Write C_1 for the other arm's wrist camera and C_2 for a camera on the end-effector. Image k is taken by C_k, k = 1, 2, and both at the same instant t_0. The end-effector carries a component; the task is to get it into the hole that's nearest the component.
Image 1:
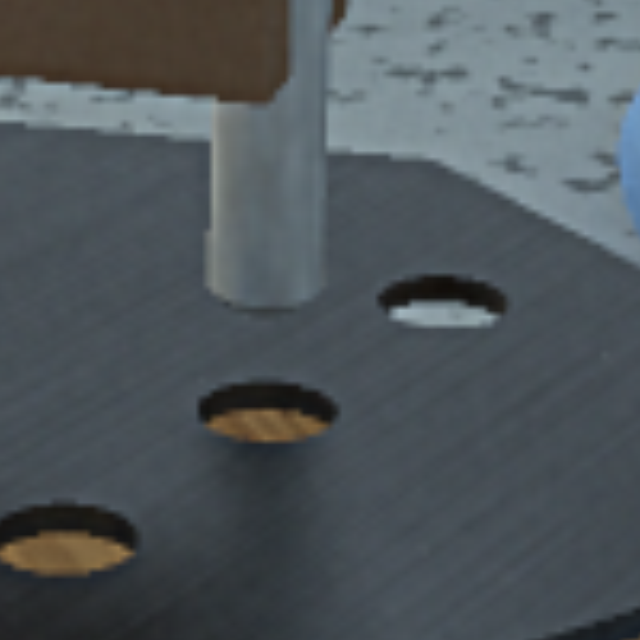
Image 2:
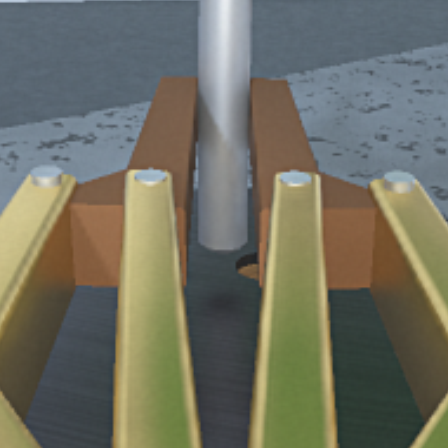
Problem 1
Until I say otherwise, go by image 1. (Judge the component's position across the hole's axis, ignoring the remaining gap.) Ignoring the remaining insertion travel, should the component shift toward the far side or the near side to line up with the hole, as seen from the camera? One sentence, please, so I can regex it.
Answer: It should shift toward the near side.
